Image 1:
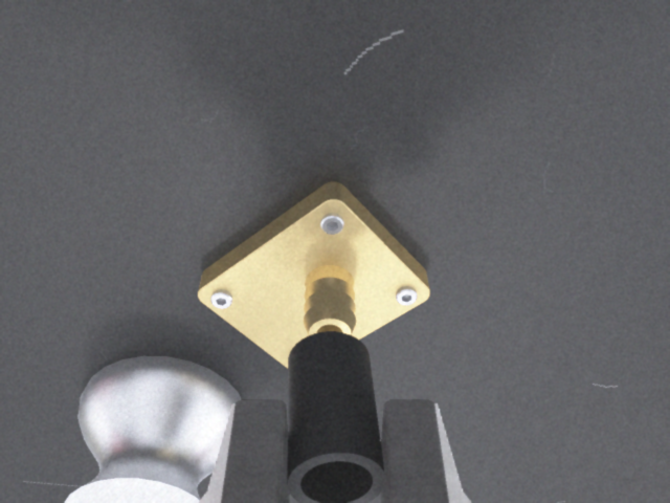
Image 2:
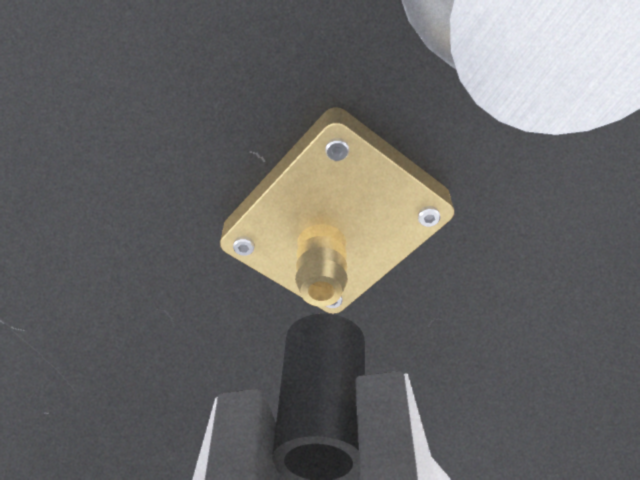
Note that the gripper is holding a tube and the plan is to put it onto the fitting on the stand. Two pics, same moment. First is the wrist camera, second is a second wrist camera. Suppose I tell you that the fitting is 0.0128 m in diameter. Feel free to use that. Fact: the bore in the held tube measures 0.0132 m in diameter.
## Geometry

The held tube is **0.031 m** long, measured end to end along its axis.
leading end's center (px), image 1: (328, 359)
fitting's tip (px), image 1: (329, 334)
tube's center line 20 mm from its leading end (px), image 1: (333, 434)
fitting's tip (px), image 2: (321, 291)
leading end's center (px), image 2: (325, 339)
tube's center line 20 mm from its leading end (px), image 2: (321, 414)
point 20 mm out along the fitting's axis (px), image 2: (320, 355)
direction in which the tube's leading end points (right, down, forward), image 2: [0.05, -0.65, 0.76]
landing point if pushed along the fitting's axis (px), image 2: (325, 303)
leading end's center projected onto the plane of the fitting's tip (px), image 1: (328, 321)
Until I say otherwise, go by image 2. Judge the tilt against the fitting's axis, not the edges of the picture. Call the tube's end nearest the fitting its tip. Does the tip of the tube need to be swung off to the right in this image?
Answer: No.
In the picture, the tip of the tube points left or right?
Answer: right
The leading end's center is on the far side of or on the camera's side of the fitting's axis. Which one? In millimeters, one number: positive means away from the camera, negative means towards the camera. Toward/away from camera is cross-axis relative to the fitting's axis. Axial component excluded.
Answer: 4
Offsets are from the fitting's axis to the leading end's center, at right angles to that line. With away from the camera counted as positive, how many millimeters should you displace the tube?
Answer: -4 mm
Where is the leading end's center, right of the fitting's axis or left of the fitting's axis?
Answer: right
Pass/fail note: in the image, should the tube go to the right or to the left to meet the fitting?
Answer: To the left
